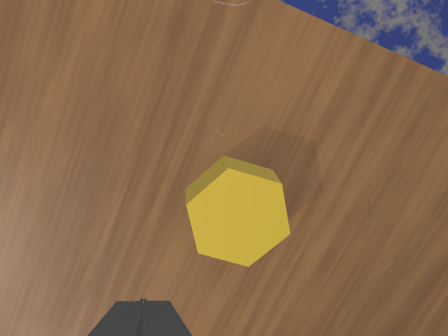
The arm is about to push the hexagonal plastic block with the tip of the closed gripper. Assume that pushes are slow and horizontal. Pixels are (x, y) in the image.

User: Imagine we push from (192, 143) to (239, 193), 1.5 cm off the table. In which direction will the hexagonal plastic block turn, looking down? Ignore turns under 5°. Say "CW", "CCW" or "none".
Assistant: CW
